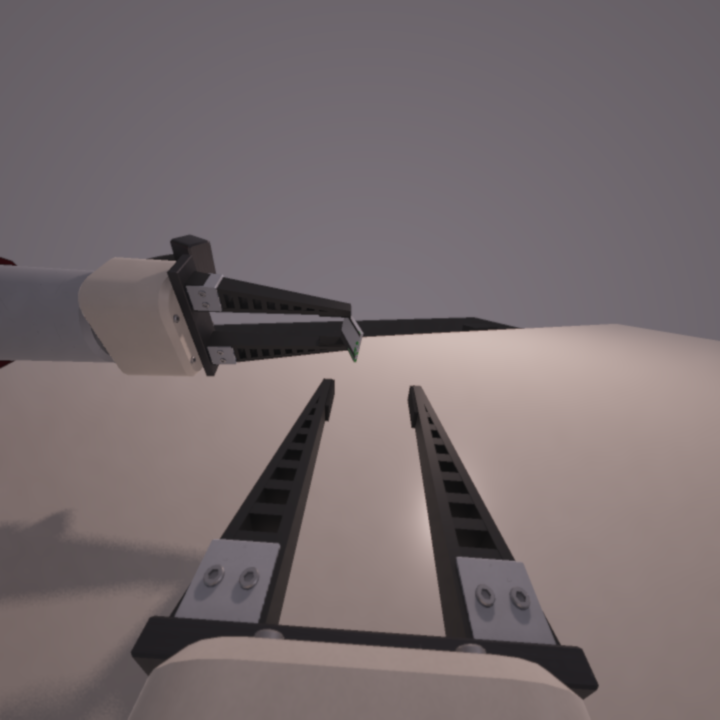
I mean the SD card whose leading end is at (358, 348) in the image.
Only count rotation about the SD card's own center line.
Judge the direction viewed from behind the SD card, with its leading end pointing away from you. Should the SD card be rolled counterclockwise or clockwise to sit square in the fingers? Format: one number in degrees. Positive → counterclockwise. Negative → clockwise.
-8
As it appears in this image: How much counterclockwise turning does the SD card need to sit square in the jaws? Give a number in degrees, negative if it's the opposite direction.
8
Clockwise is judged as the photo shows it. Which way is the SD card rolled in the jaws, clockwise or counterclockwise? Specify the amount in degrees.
8° clockwise
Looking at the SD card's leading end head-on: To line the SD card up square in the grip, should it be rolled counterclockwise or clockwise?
Counterclockwise
